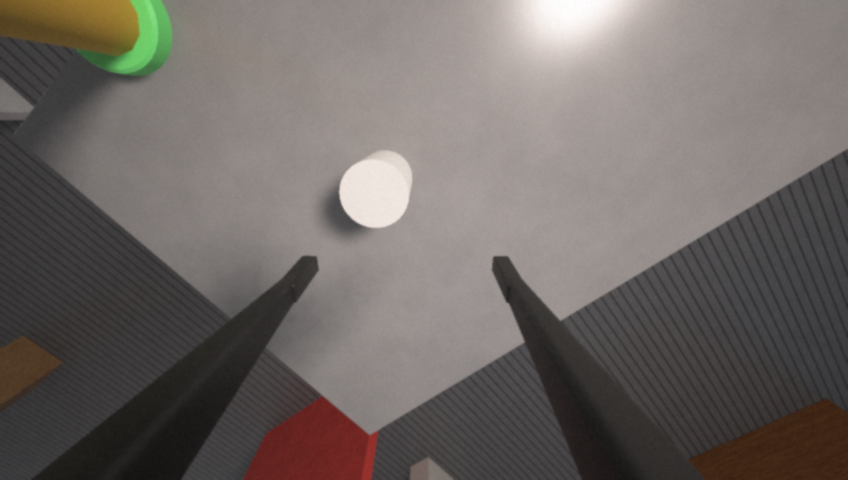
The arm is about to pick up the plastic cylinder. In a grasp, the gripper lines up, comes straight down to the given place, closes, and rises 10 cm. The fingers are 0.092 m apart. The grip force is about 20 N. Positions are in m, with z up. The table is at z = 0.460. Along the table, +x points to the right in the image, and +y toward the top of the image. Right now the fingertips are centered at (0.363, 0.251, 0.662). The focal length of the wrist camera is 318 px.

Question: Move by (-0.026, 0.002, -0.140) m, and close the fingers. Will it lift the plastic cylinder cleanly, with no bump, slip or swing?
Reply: Yes

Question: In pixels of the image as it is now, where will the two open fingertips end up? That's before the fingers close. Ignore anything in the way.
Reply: (337, 198) and (434, 199)

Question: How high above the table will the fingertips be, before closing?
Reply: 0.062 m

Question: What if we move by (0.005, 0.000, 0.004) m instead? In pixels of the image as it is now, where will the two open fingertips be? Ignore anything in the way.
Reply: (324, 267) and (502, 267)

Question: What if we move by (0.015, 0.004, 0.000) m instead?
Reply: (347, 256) and (521, 257)

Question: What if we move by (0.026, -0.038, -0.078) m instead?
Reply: (386, 265) and (501, 265)

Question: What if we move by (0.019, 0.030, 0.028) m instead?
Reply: (334, 225) and (556, 225)
